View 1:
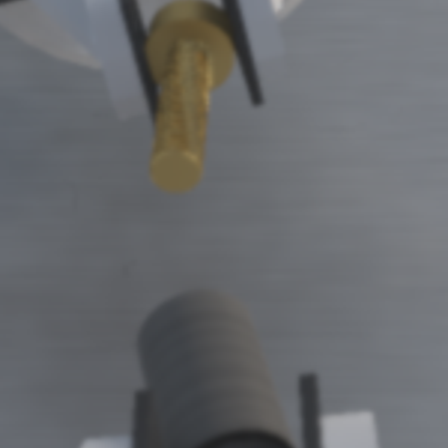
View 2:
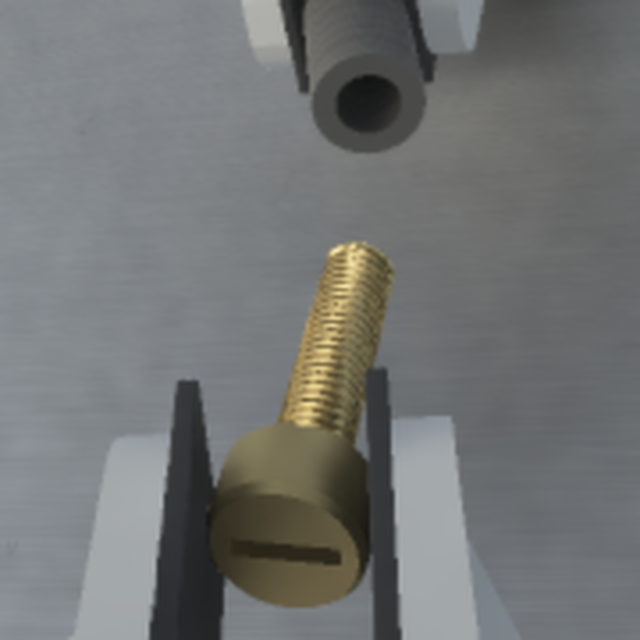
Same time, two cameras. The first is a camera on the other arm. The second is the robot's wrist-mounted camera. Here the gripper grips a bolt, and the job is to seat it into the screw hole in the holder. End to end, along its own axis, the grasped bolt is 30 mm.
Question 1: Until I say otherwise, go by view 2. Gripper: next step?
Swing the bolt's tail end 14° right, pivoting on its leading end. Shift the bolt 3 mm right. Then slide it straight in.
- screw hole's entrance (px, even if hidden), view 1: (195, 337)
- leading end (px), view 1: (175, 173)
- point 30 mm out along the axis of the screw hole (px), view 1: (145, 159)
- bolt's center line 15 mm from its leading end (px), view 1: (184, 97)
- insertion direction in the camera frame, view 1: [0.26, 0.41, -0.87]
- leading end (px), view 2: (360, 269)
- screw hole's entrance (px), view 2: (368, 104)
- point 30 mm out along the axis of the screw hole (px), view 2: (398, 296)
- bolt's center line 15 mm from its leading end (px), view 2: (325, 396)
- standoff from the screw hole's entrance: 26 mm
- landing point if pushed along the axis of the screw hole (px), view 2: (340, 107)
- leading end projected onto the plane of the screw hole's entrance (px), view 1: (223, 328)
